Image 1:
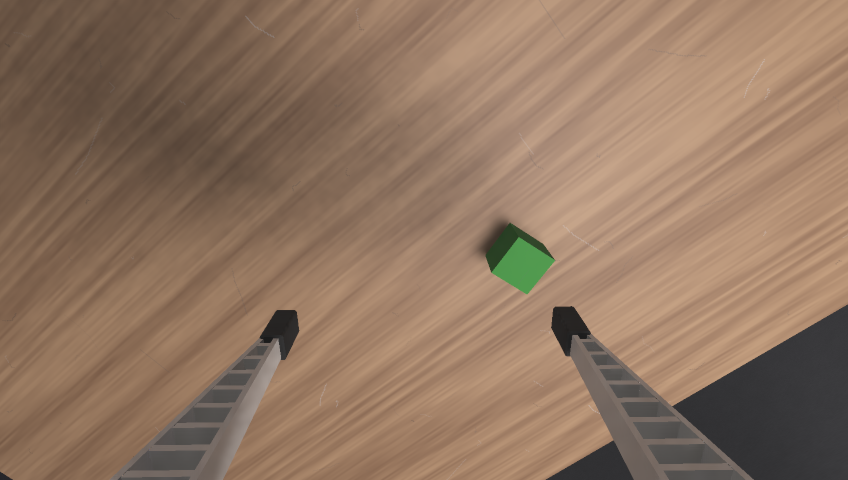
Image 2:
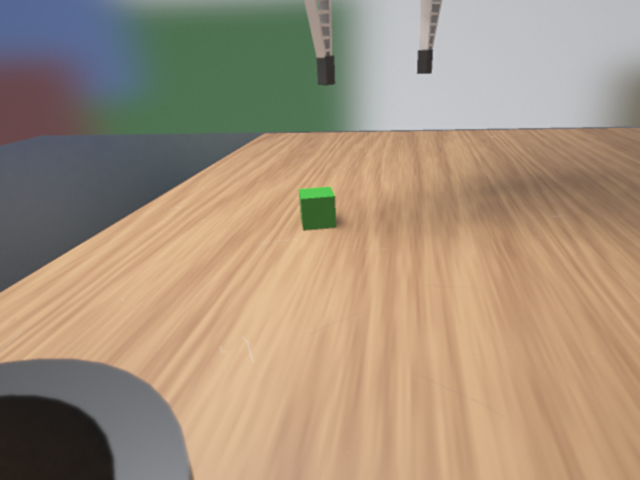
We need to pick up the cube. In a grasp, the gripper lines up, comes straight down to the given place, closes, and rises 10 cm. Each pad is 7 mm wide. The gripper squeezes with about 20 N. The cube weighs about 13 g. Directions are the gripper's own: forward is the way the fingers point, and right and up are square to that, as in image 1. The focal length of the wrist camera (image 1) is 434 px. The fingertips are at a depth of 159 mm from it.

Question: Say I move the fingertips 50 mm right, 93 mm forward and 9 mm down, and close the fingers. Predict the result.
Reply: It's held firmly, and lifts cleanly.

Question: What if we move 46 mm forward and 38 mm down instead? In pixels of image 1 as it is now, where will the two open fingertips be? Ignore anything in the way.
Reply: [331, 337] and [518, 335]

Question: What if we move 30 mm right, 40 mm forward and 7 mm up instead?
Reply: [386, 259] and [594, 256]
